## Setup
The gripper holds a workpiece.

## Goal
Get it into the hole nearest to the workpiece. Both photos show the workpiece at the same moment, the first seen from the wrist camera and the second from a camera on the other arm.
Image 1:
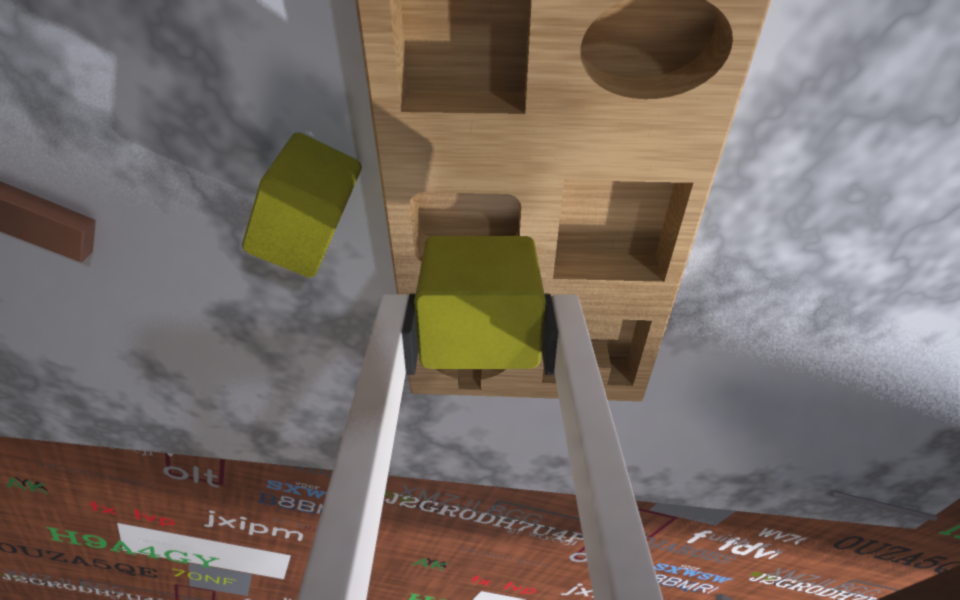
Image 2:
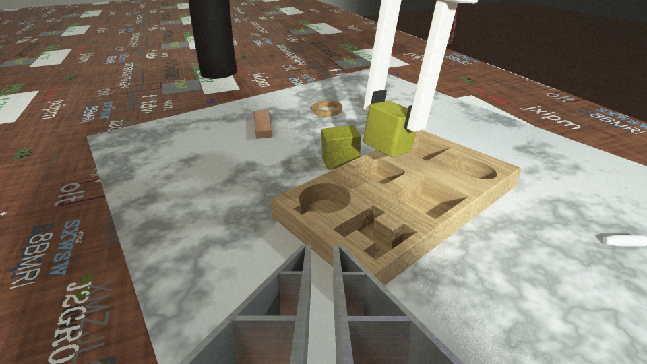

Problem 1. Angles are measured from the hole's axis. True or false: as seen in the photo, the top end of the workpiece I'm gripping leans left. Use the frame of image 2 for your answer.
False
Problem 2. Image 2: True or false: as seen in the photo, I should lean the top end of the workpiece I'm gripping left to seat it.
True
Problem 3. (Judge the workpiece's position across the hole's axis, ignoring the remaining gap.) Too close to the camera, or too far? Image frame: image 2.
Too close.
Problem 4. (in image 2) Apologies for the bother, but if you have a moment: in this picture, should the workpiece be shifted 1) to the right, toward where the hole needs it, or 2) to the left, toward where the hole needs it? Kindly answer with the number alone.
2
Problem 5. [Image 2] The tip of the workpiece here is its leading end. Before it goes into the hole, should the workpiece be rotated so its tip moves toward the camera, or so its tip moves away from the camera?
It should be rotated so its tip moves away from the camera.
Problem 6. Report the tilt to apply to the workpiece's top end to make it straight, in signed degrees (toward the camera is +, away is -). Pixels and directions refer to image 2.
+5°
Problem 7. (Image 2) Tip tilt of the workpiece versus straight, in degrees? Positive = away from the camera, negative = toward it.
-5°
